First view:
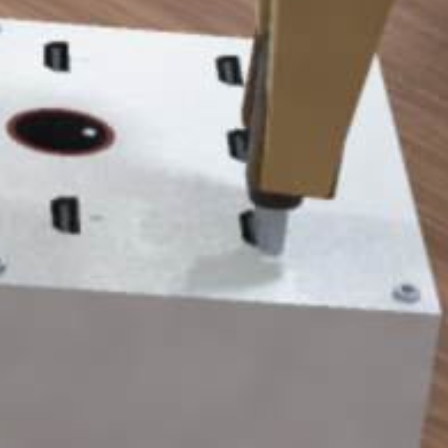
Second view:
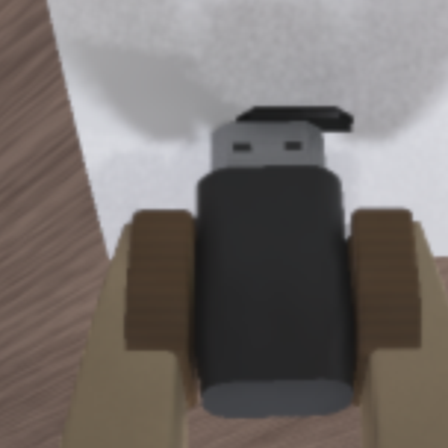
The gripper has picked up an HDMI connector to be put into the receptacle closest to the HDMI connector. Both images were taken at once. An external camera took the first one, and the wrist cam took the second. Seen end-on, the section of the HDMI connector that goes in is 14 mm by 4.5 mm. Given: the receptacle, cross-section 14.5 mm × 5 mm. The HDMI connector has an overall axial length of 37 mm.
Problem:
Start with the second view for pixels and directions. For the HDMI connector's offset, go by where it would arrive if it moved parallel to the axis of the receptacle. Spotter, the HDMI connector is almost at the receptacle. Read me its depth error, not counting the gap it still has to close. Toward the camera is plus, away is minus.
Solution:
-2 mm
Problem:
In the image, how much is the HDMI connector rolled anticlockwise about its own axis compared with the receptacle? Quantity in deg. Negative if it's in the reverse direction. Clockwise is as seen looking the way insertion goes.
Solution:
0
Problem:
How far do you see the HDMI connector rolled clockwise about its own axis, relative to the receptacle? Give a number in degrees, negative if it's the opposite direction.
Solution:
0
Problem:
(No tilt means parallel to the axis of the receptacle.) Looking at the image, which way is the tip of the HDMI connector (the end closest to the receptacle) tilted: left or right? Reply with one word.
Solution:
left
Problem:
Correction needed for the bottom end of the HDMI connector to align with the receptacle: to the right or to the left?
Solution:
right
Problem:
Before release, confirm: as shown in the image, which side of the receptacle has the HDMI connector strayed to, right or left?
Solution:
Left
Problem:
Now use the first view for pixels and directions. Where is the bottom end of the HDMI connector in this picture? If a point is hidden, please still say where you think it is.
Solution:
(267, 236)
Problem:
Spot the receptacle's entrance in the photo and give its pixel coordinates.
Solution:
(254, 228)
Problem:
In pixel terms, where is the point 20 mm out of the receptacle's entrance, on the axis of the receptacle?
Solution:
(267, 127)
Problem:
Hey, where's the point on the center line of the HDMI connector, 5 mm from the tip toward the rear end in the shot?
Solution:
(270, 210)
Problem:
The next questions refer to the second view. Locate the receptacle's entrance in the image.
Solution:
(294, 119)
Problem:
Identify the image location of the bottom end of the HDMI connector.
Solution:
(266, 132)
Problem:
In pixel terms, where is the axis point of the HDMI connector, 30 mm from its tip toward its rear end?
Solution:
(275, 343)
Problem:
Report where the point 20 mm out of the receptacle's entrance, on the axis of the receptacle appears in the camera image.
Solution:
(298, 253)
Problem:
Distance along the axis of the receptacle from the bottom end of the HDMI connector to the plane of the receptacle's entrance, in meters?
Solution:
0.000 m
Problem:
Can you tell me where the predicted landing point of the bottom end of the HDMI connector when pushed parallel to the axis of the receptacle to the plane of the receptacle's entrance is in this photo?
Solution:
(266, 130)
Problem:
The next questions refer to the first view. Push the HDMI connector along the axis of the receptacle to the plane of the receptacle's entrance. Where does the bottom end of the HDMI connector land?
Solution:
(266, 238)
